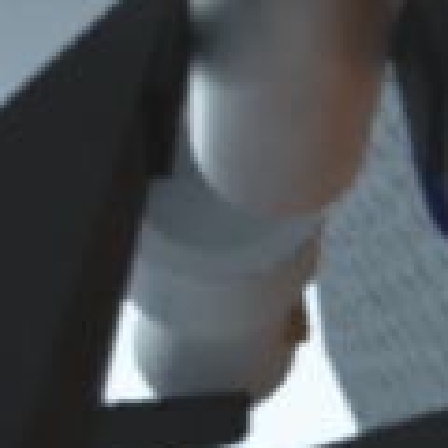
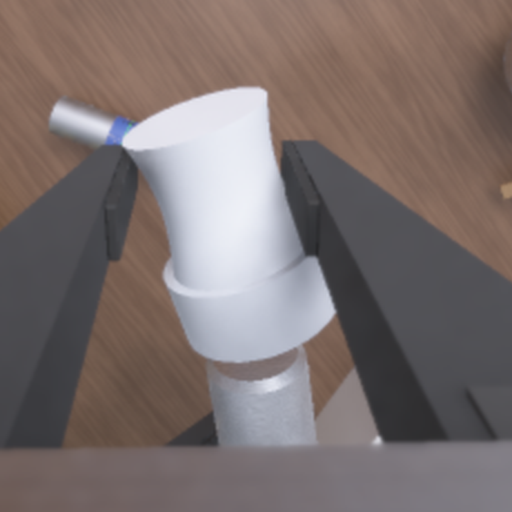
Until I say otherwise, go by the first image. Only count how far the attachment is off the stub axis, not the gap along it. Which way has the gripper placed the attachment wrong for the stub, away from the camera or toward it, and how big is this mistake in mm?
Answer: Away from the camera, 1.8 mm.
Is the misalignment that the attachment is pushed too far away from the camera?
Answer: Yes
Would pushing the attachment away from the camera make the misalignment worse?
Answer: Yes
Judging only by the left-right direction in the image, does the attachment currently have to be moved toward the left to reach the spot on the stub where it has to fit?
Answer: No
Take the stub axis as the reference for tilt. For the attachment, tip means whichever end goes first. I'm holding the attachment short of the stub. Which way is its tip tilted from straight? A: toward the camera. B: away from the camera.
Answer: B
